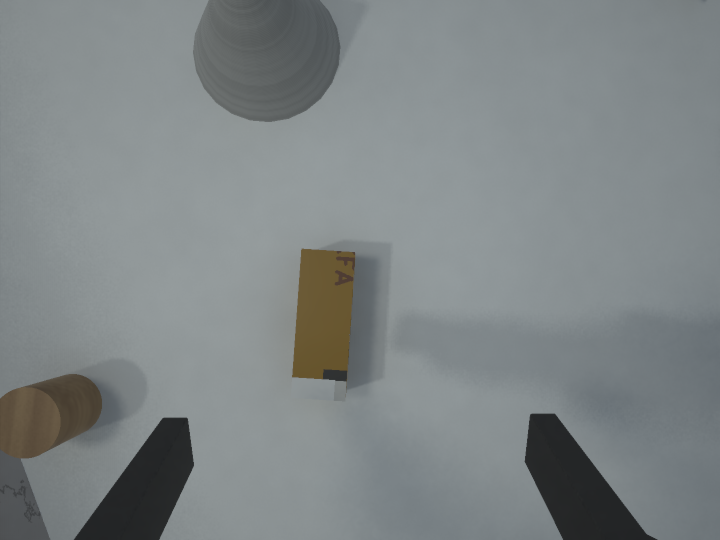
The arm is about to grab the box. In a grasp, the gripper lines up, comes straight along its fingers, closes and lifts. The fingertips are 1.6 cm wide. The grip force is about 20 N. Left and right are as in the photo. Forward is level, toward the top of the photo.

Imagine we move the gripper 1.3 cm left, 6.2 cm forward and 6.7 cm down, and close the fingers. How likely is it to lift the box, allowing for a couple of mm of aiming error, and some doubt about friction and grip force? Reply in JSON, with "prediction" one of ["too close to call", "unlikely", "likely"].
{"prediction": "too close to call"}

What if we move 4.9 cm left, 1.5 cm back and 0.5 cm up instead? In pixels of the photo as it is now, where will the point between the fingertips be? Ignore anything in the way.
[167, 507]

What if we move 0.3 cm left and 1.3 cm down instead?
[350, 427]

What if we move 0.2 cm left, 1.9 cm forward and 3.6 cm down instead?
[353, 351]

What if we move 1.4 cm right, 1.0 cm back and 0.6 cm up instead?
[415, 486]

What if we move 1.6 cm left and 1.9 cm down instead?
[307, 422]

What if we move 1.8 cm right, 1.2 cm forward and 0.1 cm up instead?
[425, 397]

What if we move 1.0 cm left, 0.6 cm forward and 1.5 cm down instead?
[325, 404]
